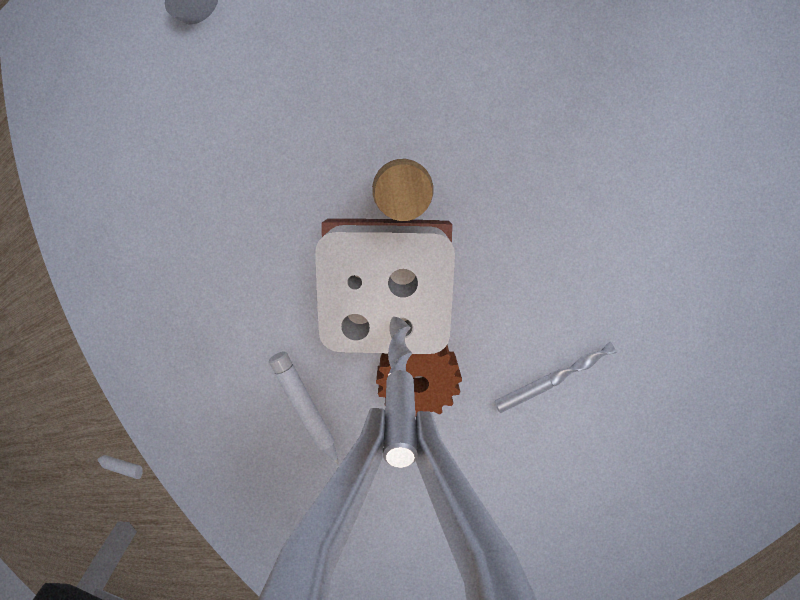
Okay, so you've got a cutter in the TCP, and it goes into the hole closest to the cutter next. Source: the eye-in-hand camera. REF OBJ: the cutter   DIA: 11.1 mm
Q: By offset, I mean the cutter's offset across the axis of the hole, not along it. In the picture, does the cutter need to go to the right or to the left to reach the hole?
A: It needs to go to the right.
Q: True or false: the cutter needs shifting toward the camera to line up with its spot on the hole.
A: False
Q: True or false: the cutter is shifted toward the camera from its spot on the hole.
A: True
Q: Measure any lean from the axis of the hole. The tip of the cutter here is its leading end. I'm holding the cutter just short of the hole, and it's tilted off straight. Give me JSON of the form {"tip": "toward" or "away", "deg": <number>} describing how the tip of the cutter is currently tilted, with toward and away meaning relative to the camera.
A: {"tip": "toward", "deg": 3}
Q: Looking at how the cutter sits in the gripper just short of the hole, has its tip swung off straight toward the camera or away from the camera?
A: Its tip has swung 3° toward the camera.
